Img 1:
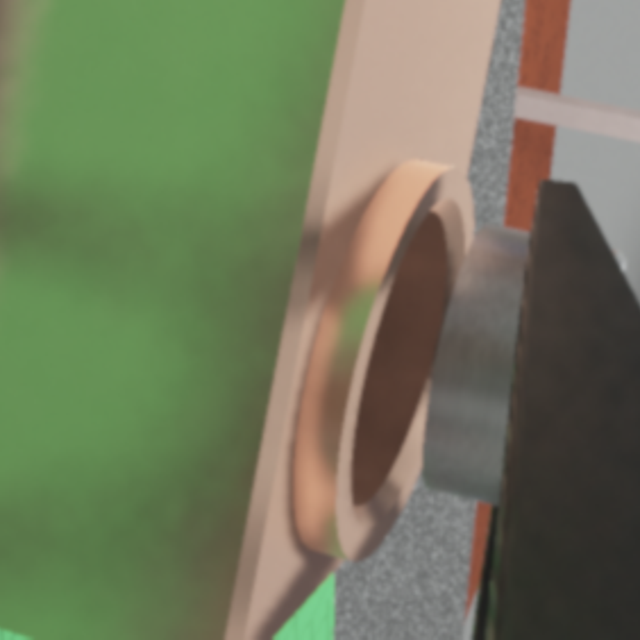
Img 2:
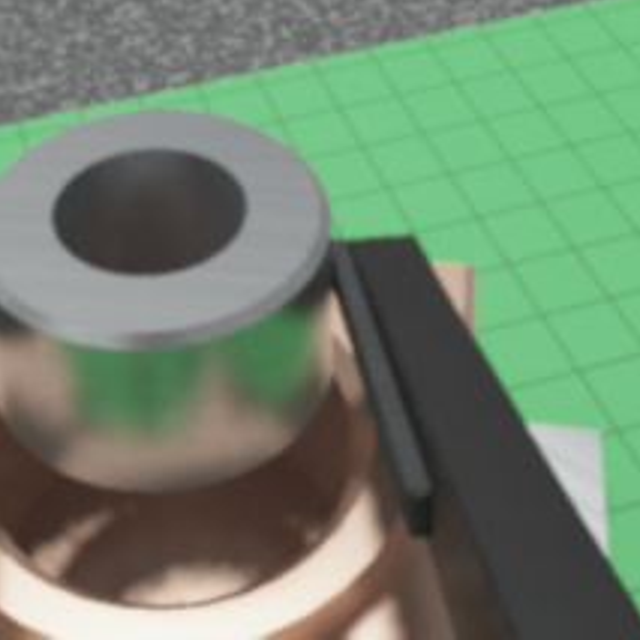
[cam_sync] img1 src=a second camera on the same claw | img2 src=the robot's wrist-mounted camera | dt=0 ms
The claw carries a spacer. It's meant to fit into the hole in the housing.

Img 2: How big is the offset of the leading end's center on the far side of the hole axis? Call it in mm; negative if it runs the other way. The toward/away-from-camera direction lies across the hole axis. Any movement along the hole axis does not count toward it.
4
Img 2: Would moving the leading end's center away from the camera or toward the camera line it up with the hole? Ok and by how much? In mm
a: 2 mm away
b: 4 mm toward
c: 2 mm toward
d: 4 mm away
b
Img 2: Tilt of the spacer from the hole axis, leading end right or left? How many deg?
0°
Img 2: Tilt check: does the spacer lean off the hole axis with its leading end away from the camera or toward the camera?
Toward
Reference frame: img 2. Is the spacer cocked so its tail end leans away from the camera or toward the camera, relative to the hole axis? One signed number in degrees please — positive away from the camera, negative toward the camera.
3
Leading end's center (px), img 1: (460,353)
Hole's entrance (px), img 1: (414,358)
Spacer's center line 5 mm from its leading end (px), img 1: (498,361)
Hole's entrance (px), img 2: (165,420)
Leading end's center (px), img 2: (161,352)
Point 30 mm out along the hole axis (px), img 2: (145,195)
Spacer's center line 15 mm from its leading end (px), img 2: (151,238)
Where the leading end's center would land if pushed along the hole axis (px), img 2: (164,385)
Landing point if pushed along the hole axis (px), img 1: (425,344)
